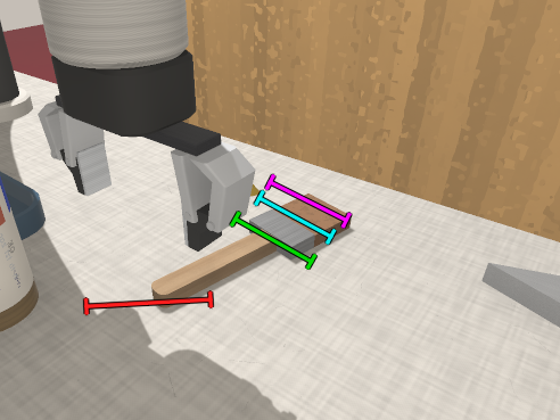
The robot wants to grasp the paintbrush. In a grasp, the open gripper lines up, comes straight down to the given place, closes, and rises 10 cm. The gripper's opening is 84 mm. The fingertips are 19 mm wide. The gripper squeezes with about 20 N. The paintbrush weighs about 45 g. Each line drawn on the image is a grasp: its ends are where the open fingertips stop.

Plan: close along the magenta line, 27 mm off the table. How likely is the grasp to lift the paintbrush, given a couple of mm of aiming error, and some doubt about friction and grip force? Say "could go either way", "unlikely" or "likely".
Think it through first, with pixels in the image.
Open fingertips: [270, 182] and [346, 220]
Way in: clear.
Between the pads: nothing. They close 15 mm short of it.
Answer: unlikely
